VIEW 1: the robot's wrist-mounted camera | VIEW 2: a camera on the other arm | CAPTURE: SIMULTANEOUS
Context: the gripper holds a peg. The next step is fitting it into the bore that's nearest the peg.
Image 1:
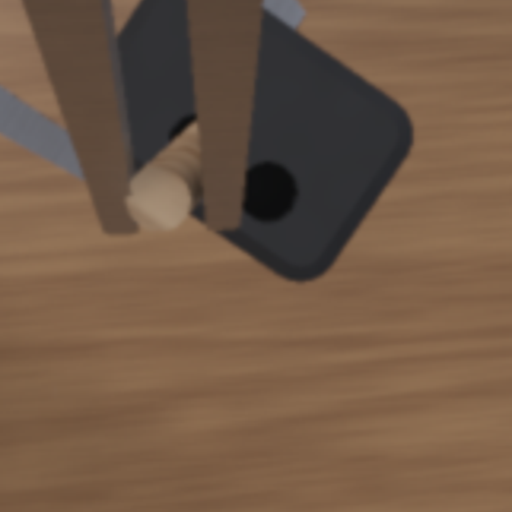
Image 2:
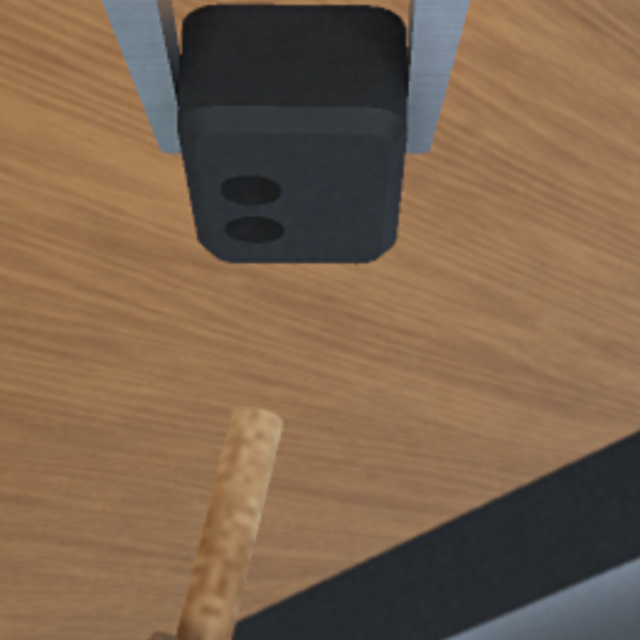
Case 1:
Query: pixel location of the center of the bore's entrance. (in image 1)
(198, 144)

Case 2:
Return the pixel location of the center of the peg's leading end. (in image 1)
(215, 140)

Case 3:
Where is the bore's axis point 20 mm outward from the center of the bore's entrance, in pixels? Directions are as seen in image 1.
(195, 142)

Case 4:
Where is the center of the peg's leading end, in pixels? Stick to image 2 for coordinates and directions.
(258, 417)

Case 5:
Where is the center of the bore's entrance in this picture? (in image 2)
(250, 190)

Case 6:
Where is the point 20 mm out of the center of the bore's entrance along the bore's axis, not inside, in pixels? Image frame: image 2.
(246, 339)

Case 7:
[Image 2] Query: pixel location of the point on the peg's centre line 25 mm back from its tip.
(207, 620)

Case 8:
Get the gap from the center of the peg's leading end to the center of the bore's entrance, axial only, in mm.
29.1 mm

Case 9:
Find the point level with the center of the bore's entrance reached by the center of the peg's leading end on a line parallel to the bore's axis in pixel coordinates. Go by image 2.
(262, 198)

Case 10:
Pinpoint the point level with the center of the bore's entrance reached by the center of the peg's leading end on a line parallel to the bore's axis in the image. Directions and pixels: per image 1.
(217, 143)

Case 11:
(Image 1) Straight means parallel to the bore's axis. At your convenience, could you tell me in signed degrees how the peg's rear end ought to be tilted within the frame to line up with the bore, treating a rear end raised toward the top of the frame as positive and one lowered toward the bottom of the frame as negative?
+8.9°

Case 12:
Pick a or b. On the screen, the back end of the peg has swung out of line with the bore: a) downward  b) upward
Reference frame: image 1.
a

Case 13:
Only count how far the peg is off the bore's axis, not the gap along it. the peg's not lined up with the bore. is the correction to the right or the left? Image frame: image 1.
to the left

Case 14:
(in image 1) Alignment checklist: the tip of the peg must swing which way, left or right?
left

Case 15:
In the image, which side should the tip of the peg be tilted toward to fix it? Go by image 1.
Left
